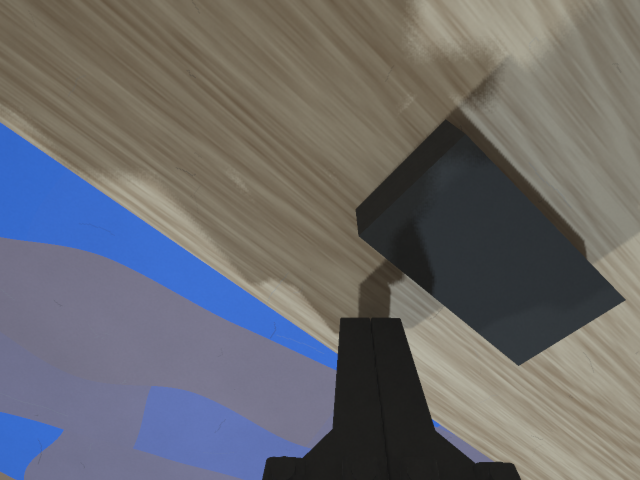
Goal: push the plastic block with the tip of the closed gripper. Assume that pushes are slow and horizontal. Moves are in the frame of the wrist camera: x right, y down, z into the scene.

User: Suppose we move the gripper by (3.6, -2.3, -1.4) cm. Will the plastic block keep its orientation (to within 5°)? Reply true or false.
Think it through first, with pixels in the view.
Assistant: The push goes from (369, 339) to (509, 268).
In the view, it goes mostly right.
The center of mass is at (485, 252).
The push's line passes below the center of mass.
Pushing right, below the center of mass, turns it counterclockwise.
Answer: false

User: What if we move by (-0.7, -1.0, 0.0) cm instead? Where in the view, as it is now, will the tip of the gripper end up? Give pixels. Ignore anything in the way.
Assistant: (347, 306)

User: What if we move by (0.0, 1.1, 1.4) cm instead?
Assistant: (363, 361)
